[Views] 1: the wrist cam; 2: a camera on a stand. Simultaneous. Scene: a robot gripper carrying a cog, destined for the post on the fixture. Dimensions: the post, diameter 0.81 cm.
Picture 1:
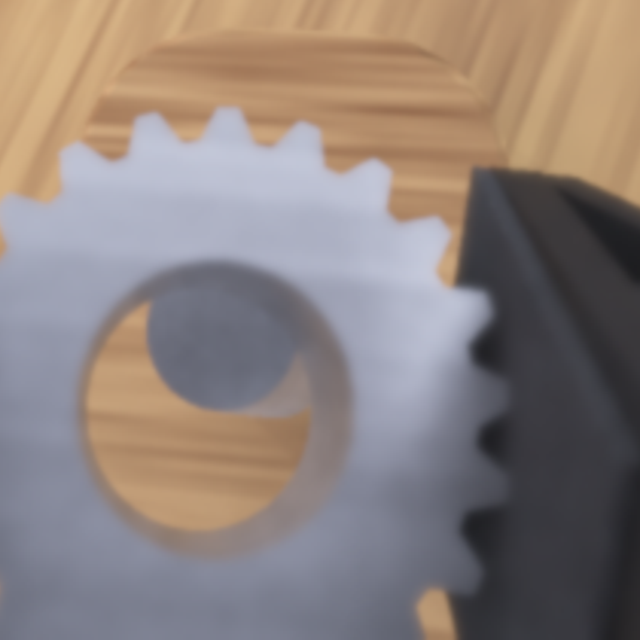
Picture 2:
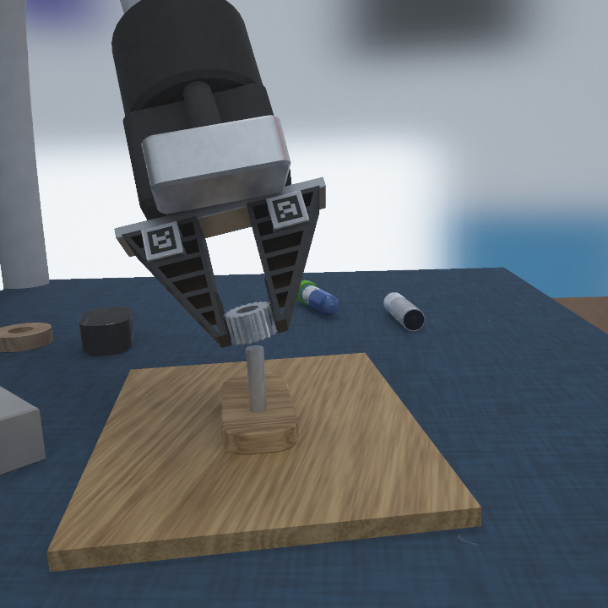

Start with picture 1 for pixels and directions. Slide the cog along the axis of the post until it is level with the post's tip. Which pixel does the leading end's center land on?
(213, 407)

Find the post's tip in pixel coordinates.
(221, 328)

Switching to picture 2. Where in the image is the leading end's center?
(254, 335)

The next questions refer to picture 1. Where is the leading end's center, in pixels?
(199, 405)

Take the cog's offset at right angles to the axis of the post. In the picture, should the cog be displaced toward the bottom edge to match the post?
No

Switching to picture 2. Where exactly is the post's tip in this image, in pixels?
(254, 347)

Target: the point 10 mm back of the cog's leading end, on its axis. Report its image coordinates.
(248, 315)

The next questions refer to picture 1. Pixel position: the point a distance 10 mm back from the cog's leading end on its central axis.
(211, 403)

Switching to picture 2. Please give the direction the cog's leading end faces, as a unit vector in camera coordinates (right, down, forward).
[0.23, 0.94, 0.24]

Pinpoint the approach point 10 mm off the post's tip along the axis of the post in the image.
(253, 327)

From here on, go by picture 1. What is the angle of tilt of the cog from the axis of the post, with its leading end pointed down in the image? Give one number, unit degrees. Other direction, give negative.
-1

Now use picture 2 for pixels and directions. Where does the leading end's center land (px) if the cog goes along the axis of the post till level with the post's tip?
(254, 345)

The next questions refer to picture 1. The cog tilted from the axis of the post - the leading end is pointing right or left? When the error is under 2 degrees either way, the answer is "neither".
left

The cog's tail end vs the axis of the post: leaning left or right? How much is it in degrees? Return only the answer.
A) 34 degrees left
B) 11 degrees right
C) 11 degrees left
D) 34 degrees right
B

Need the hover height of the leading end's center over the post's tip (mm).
4.9 mm
